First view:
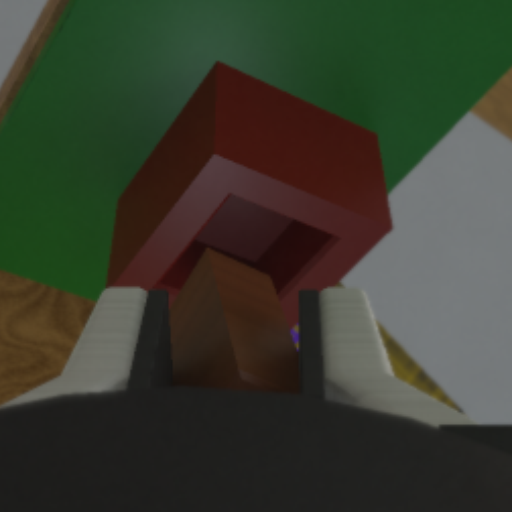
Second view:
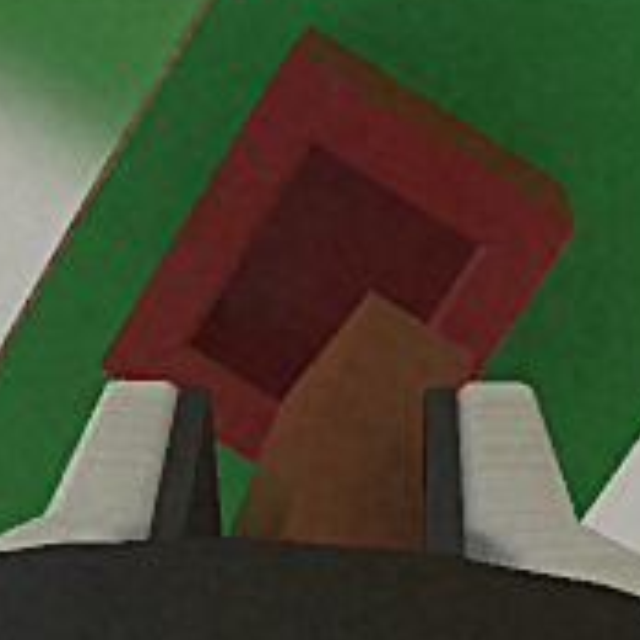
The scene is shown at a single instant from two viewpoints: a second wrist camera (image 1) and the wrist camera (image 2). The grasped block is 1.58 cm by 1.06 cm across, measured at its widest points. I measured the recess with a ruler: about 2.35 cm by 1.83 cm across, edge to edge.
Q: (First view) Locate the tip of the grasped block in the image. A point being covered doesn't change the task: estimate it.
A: (210, 303)
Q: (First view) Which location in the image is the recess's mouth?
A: (244, 263)
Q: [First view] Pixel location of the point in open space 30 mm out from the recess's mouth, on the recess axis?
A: (245, 438)
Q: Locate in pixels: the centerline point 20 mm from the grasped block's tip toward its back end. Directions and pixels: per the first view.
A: (230, 386)
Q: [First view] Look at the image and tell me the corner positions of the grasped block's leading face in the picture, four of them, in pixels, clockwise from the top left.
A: (208, 251), (263, 275), (213, 354), (158, 331)
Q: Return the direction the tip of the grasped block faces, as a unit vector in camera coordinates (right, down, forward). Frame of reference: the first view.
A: [-0.20, -0.33, 0.92]
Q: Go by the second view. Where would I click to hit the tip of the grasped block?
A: (377, 374)
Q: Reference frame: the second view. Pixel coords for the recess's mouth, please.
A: (331, 298)
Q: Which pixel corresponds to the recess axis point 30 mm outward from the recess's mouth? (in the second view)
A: (300, 402)
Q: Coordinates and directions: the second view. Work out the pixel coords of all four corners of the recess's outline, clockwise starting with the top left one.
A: (313, 143), (480, 246), (348, 446), (186, 348)
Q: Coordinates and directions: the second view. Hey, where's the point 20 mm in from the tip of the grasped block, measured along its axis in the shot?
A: (324, 531)
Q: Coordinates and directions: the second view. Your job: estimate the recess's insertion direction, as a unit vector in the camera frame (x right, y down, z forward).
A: [0.04, -0.13, 0.99]
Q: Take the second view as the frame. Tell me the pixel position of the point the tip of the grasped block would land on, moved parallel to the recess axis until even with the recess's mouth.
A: (383, 339)
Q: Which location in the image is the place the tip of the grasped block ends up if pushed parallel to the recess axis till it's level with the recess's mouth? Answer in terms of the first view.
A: (212, 247)
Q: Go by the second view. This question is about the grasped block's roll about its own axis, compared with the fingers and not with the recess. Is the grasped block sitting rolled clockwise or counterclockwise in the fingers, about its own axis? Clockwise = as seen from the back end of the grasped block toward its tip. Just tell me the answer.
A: Clockwise
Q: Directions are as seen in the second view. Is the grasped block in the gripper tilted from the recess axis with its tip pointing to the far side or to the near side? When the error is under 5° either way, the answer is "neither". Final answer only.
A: Near side
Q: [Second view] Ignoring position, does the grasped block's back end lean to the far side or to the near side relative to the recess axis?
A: Far side
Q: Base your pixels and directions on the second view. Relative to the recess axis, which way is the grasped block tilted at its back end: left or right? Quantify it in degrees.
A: Left, 5°
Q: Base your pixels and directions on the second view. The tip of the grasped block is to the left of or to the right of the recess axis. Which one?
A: Right
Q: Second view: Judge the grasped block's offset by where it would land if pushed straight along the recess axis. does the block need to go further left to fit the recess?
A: yes
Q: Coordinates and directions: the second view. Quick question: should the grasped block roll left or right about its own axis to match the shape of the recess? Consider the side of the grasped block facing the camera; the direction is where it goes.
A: Left
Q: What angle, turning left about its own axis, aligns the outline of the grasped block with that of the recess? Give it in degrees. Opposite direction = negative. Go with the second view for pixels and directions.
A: 2
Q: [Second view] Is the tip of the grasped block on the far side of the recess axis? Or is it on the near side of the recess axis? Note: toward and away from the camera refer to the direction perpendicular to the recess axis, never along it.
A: Far side
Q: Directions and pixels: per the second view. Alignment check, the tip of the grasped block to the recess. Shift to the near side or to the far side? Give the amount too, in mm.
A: Near side, 3 mm
